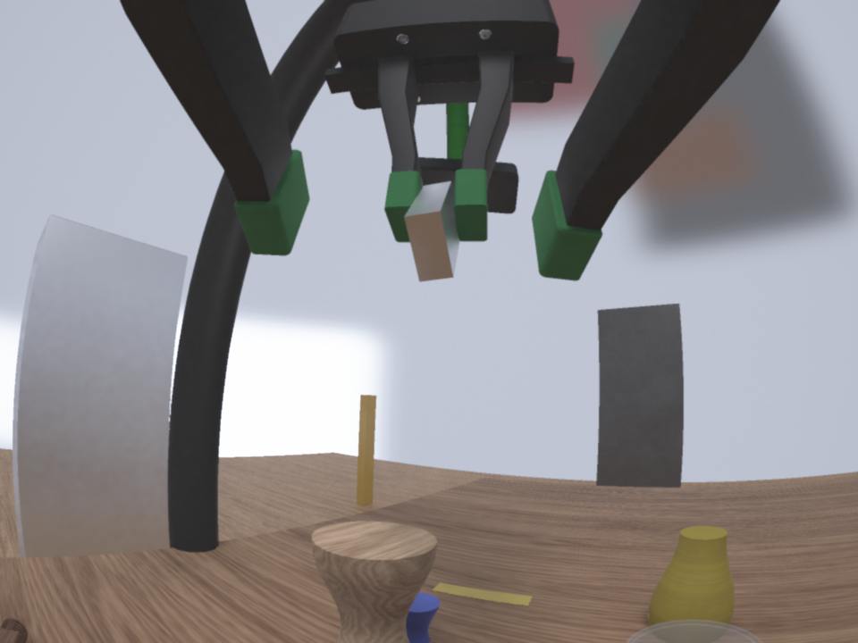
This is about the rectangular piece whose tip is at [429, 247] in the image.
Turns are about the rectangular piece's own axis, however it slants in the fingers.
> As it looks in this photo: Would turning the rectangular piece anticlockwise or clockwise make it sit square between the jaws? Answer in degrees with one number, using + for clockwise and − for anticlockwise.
8

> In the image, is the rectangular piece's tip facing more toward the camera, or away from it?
Toward

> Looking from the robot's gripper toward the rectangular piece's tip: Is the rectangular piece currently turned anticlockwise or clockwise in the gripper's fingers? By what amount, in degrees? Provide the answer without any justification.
8 degrees clockwise
